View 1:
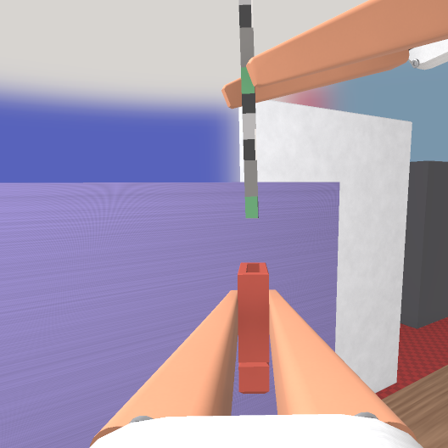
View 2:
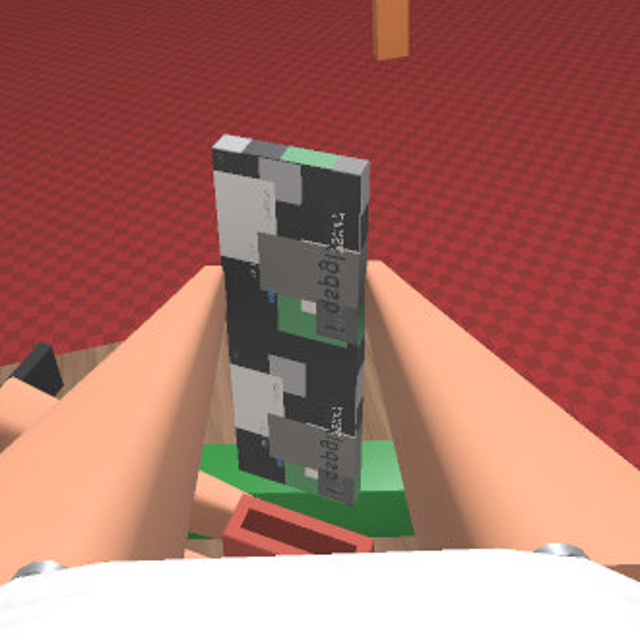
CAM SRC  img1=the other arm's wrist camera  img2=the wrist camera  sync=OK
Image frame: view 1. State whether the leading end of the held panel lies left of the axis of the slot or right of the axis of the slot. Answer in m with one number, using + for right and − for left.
-0.0002
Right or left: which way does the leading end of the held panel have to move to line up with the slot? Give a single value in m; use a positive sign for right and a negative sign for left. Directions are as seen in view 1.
0.0002
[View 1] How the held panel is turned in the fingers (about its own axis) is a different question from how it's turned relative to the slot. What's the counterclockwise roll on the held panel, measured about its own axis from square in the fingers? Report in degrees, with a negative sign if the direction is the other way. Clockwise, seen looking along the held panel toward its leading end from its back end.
-22.6
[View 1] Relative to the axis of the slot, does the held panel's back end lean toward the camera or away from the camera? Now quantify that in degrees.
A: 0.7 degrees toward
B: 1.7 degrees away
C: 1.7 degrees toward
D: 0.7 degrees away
C
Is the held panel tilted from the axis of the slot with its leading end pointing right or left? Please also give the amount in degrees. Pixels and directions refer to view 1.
Right, 1.2 degrees
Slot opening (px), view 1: (253, 267)
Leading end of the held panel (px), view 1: (252, 217)
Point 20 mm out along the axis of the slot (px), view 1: (252, 225)
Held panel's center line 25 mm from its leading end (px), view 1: (250, 163)
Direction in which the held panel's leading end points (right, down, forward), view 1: [0.03, 0.99, 0.12]
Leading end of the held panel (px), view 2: (299, 479)
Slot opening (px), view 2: (298, 536)
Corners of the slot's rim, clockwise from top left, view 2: (249, 507), (357, 546), (350, 567), (240, 527)
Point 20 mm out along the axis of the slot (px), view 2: (298, 489)
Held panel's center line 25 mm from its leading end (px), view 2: (297, 409)
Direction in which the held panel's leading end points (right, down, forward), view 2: [0.02, 0.86, 0.51]
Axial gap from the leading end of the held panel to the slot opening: 0.0238 m
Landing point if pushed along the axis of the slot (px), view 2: (299, 536)
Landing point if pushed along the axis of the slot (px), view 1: (252, 267)
